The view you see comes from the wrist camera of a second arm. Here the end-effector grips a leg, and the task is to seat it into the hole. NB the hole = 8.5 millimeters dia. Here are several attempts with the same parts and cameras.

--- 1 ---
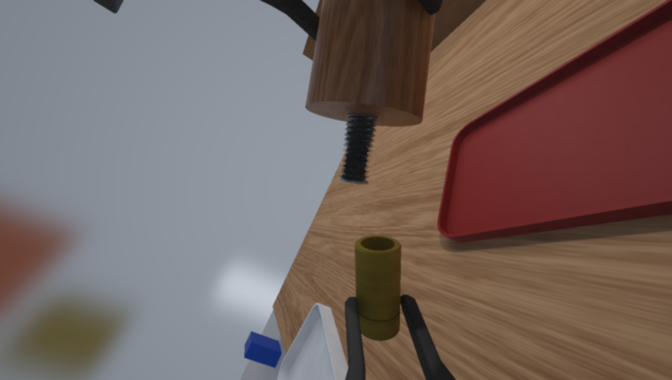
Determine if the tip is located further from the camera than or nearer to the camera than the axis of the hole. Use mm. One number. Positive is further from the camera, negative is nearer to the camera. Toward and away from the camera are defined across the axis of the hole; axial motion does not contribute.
3
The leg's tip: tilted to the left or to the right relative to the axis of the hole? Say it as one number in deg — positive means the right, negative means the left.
-9
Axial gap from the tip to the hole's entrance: 15 mm

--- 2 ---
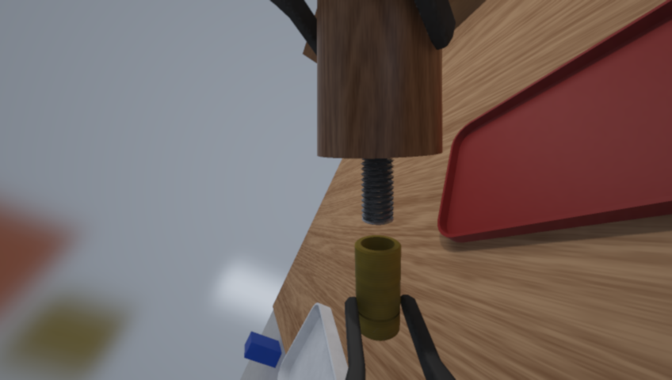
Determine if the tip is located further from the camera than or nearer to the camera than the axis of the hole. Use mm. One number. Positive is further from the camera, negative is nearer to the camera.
0
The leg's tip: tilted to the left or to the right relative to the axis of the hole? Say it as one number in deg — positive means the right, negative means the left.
0
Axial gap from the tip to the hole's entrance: 6 mm

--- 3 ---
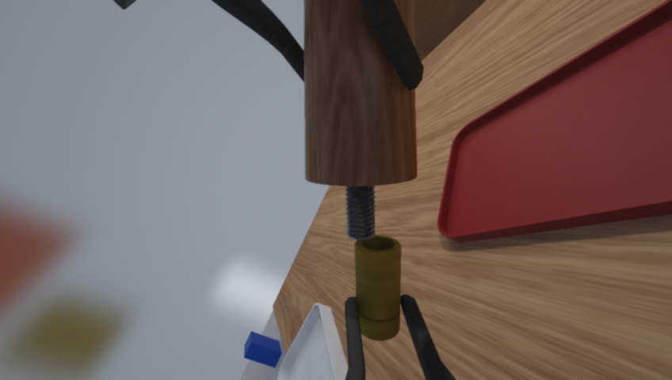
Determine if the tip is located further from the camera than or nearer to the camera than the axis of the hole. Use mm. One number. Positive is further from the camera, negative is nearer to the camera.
5
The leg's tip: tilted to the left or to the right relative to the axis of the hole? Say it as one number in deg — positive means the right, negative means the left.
0
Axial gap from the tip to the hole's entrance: 0 mm

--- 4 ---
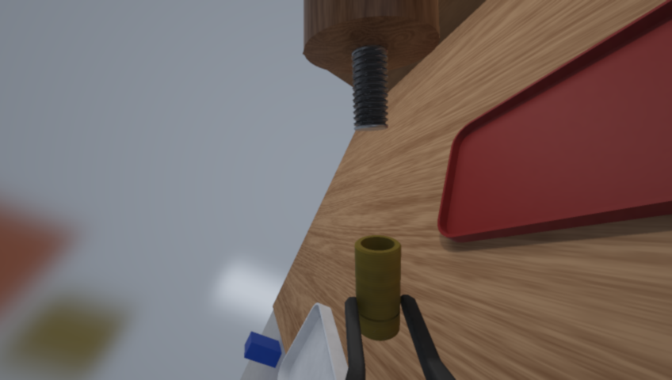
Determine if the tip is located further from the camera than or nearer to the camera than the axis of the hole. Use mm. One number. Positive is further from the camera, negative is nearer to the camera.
-2
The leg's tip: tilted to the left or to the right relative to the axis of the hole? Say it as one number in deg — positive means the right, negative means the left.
1
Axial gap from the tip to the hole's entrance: 28 mm

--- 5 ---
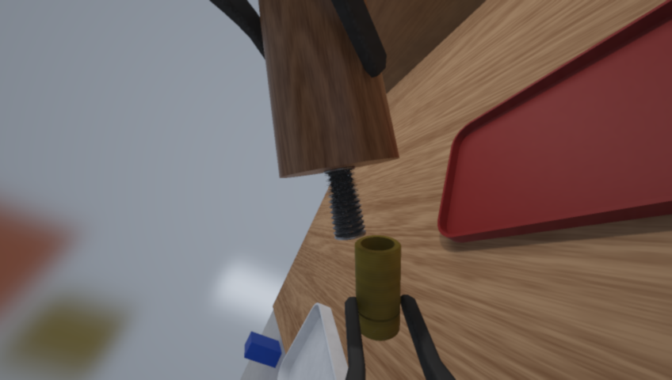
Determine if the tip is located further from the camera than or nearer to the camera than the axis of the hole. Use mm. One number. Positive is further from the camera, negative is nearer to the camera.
-3
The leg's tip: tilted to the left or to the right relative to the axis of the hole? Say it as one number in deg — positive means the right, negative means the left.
8
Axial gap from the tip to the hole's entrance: 3 mm
